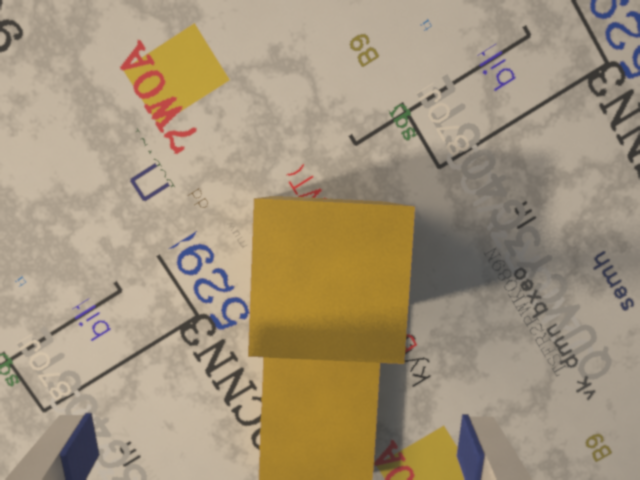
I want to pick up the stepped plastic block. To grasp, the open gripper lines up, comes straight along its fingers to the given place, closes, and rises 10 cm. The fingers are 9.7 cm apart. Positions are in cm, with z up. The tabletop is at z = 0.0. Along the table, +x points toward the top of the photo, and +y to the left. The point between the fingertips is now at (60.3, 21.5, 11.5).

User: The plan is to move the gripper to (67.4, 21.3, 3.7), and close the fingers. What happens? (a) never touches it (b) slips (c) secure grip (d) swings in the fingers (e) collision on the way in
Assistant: c
